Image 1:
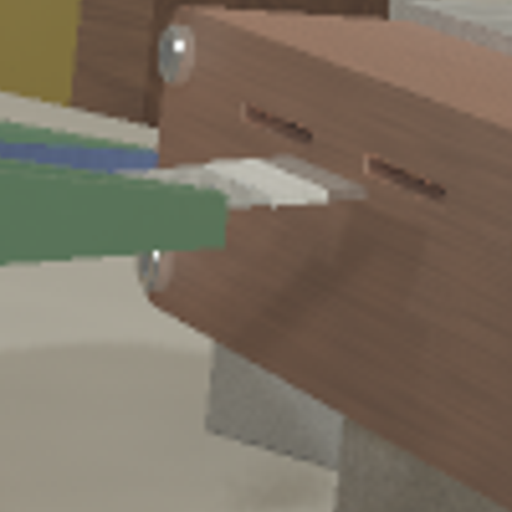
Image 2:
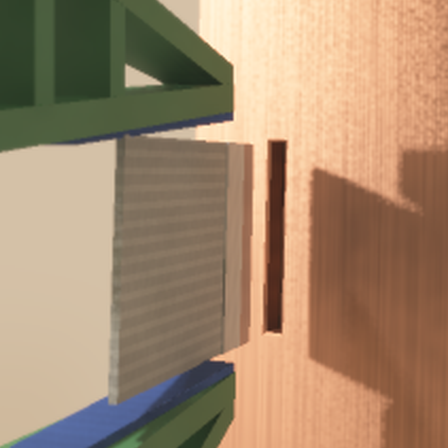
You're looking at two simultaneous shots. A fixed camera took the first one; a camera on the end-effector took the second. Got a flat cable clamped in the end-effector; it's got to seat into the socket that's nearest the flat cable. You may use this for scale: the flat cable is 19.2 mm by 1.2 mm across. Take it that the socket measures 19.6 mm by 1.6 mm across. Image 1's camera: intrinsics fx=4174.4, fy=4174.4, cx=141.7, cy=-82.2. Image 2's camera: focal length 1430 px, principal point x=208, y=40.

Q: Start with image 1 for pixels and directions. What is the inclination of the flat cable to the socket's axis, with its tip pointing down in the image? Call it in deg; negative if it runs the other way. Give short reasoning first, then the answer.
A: Tip at x=327, y=176
10 mm back along its center line: x=236, y=184
If it were straight, that would be at x=236, y=172
The difference has a component of 12.3 px down in the image
At about 9.9 px/mm, that's 12.3 / 9.9 = 1.2 mm
Its tail end leans asin(1.2 / 10) = 7° that way, so its tip points up in the image
Answer: -7
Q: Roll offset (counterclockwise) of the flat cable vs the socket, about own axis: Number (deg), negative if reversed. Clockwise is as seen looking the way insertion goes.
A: 0
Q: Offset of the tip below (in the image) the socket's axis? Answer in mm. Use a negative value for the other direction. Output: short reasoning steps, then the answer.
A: Tip at x=327, y=176, socket at x=403, y=180
Gap along the axis ≈ 8.5 mm
Pushed straight in, it lands at x=402, y=180
Its miss has a component of 0.5 px down in the image
Scale that way ≈ 9.74 px/mm
Offset = 0.5 / 9.74 = 0.1 mm
Answer: +0.1
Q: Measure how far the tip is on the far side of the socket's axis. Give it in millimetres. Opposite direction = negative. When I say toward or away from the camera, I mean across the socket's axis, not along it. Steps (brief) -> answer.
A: Image 1: tip at x=327, y=176, socket at x=403, y=180
Image 2: tip at x=246, y=242, socket at x=274, y=237
Let g be the gap along the axis, d the offset away from image 1's camera, and s the offset downward in image 1
s ≈ 0.1 mm
In image 1 it looks 7.8 mm out along the axis: 0.91 g + 0.41 d = 7.8
In image 2 it looks 0.1 mm across the axis (down is positive): 1.0 d + 0.03 s = 0.1
Solving: g = 8.5 mm, d = 0.1 mm
Answer: +0.1
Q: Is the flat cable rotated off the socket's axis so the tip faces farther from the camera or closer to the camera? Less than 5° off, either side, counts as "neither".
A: neither
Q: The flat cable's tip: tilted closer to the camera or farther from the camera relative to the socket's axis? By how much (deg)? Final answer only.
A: 1° closer
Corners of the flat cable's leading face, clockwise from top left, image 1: x=291, y=156, x=364, y=186, x=364, y=198, x=291, y=166
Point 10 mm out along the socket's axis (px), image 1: x=313, y=175
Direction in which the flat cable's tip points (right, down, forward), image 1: [0.94, -0.06, 0.35]
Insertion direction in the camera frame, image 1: [0.93, 0.07, 0.35]
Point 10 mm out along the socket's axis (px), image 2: x=239, y=242
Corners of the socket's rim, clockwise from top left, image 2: x=270, y=142, x=284, y=142, x=279, y=333, x=265, y=332
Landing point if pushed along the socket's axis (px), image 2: x=275, y=237
